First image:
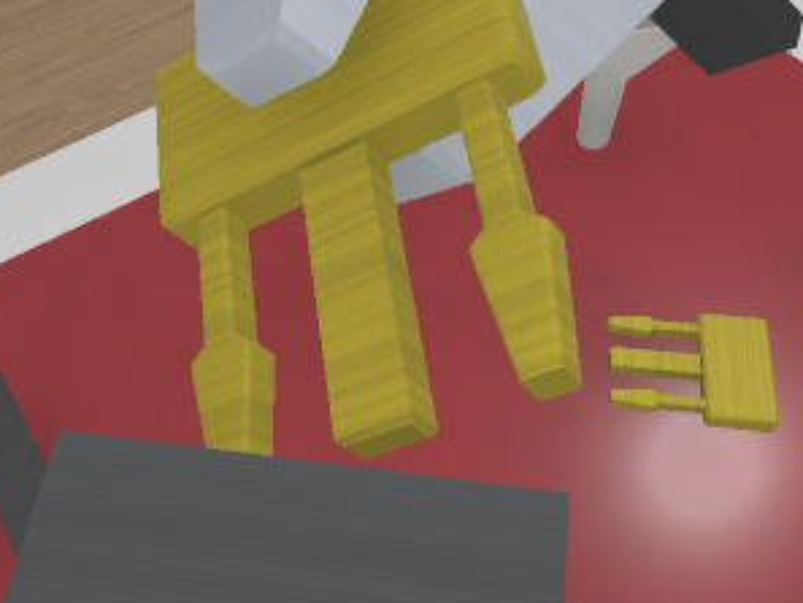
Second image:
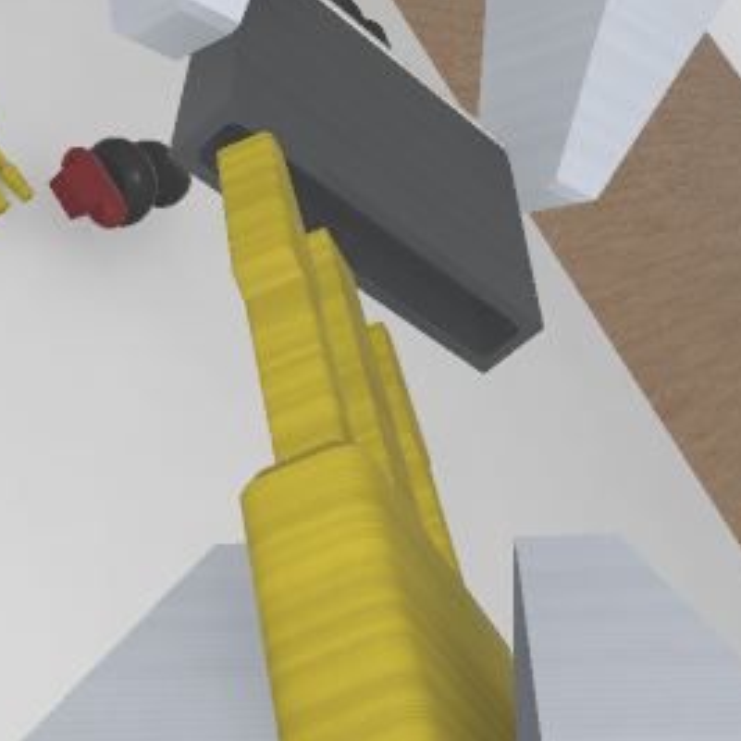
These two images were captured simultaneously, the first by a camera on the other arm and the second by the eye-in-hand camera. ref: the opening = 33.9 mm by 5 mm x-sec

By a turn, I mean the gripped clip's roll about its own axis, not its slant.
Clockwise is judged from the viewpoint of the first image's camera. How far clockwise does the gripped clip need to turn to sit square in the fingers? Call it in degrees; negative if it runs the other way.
-15.3
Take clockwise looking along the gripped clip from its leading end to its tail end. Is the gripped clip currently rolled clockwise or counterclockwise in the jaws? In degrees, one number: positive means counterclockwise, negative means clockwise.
-15.3
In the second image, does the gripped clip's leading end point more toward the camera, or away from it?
away
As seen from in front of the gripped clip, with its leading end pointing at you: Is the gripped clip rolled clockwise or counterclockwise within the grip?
clockwise
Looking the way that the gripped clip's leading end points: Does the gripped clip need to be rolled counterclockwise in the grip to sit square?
no
